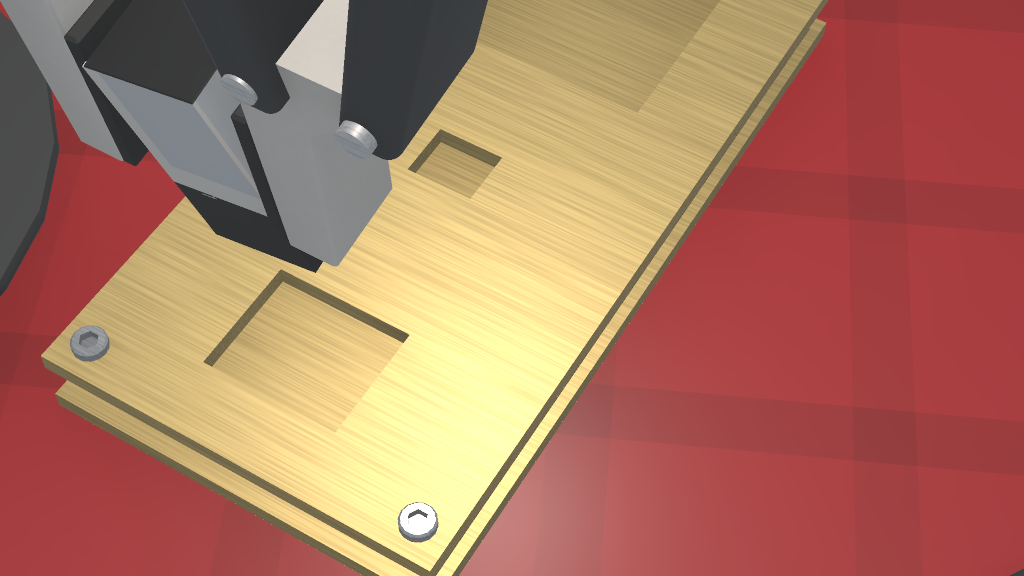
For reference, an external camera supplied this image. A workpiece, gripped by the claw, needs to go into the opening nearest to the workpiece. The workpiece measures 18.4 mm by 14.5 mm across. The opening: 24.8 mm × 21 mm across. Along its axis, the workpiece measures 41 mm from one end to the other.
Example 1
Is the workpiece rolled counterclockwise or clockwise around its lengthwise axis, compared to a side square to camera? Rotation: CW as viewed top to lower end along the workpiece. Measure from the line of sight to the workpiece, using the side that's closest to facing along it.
counterclockwise
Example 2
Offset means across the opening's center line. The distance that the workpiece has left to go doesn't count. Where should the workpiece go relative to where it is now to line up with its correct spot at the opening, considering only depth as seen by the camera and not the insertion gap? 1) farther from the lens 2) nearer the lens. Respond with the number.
2
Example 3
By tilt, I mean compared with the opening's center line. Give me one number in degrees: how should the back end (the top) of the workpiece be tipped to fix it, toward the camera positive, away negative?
-2°
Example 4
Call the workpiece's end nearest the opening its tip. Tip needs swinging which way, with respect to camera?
Toward the camera.
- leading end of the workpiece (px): [292, 213]
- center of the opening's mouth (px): [307, 348]
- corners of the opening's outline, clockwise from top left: [280, 269], [409, 334], [335, 432], [203, 362]
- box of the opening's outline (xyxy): [203, 269, 409, 432]
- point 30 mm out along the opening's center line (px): [289, 232]
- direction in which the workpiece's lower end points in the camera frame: [0.27, 0.49, 0.83]
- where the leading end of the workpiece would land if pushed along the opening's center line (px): [310, 333]
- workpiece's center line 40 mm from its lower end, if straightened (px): [262, 14]
